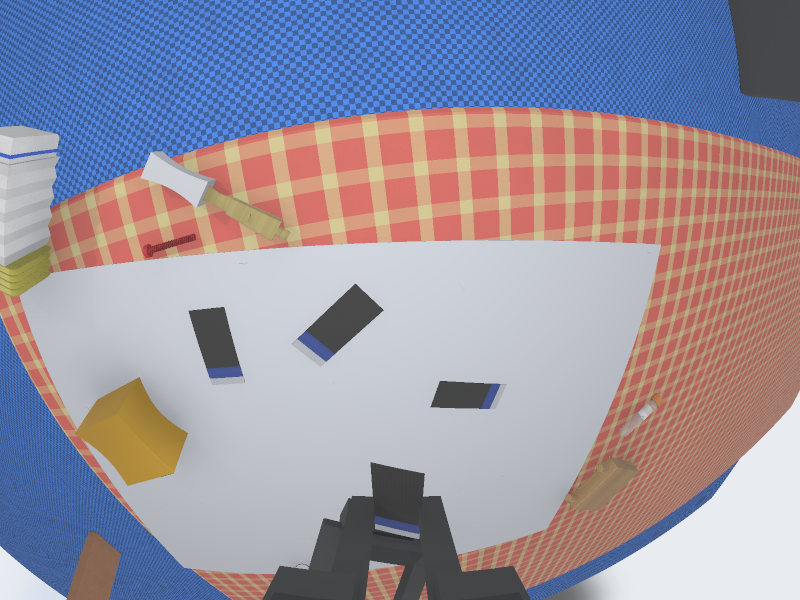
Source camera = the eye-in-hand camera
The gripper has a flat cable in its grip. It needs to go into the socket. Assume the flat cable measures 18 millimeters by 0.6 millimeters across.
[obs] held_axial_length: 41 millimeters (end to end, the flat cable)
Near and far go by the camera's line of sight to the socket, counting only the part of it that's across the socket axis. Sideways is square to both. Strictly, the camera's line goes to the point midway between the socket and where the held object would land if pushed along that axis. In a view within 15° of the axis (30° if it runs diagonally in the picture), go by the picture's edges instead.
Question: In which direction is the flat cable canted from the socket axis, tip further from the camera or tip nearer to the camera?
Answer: further
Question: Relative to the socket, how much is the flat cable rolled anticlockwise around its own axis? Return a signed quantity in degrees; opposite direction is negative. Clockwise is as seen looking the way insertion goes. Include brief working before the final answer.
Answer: Across its tip, its midline runs from (375, 528) to (418, 538)
Matched to the socket, that would run from (374, 533) to (419, 533)
So it's rolled about 18° clockwise
=> -18
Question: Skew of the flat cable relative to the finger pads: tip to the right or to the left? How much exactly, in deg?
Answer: 0°
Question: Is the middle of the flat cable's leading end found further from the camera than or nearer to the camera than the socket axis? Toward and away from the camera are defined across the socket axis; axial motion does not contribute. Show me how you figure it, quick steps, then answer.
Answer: Tip at (397, 533), socket at (392, 535)
Gap along the axis ≈ 7.8 mm
Pushed straight in, it lands at (390, 542)
Its miss has a component of 7.1 px nearer to the camera
Scale that way ≈ 1.84 px/mm
Offset = 7.1 / 1.84 = 3.9 mm
=> nearer
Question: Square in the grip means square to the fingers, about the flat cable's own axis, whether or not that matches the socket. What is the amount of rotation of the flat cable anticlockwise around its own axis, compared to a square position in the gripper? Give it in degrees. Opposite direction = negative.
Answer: -16
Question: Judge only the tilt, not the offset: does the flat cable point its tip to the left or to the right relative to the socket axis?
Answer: right
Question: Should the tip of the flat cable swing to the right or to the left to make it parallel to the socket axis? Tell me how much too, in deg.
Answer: left, 18°
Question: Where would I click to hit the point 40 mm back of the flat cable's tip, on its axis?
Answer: (397, 470)
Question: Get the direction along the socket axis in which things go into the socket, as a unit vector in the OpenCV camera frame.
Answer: [-0.36, 0.88, 0.31]
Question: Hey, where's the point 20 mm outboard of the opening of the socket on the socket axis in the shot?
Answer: (410, 510)
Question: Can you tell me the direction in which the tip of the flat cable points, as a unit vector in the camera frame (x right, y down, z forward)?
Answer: [-0.01, 0.94, 0.35]
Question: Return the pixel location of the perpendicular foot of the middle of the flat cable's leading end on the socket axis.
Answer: (399, 526)
